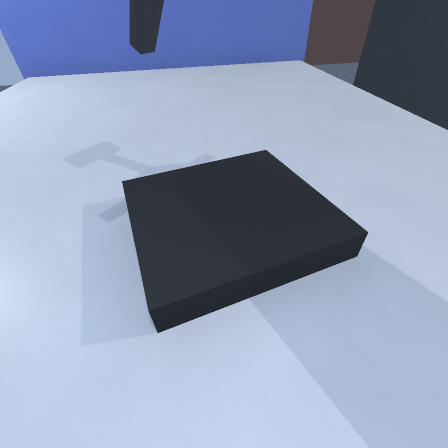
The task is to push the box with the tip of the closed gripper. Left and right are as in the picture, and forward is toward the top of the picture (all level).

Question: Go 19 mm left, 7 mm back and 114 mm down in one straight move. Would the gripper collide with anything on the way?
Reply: Yes
